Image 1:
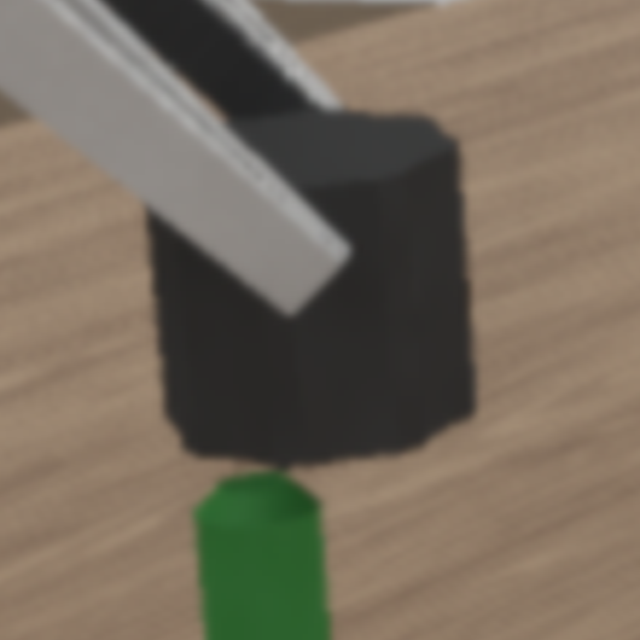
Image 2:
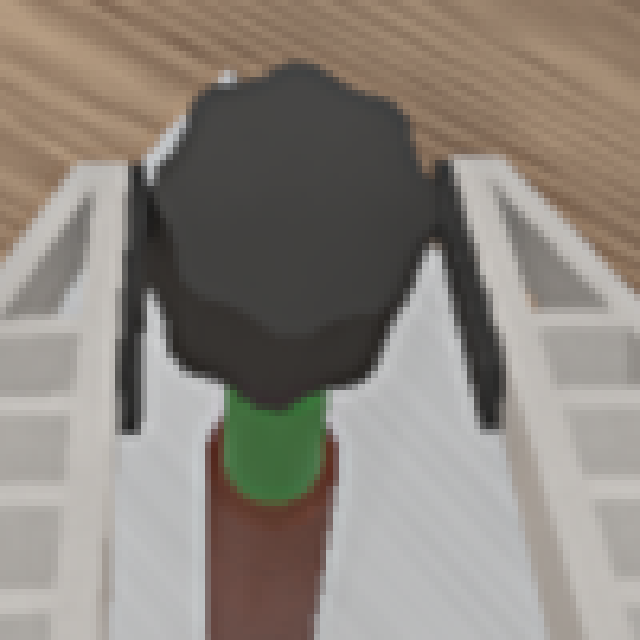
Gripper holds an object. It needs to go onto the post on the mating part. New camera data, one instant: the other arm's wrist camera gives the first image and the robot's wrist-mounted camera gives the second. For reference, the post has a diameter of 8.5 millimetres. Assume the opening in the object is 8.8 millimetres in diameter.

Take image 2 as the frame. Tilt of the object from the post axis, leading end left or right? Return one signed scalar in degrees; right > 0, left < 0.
-4
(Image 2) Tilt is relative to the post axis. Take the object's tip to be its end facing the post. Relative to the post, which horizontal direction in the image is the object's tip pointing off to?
Left
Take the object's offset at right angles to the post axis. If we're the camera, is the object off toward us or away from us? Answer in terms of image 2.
away from us
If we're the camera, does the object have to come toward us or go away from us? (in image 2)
toward us
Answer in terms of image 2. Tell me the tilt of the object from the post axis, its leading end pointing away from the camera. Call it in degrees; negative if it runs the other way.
0
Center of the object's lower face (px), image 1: (321, 418)
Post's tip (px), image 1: (255, 481)
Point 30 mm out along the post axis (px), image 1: (217, 23)
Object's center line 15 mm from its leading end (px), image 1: (302, 193)
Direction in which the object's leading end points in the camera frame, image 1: [0.09, 0.94, 0.34]
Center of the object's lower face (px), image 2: (275, 279)
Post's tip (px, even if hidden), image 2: (279, 355)
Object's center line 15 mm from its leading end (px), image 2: (292, 209)
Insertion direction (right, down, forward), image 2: [0.01, 0.52, 0.85]
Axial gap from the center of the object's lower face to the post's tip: 4.0 mm
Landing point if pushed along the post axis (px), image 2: (274, 296)
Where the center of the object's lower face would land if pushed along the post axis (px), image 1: (325, 478)
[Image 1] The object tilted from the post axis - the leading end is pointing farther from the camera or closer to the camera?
Farther
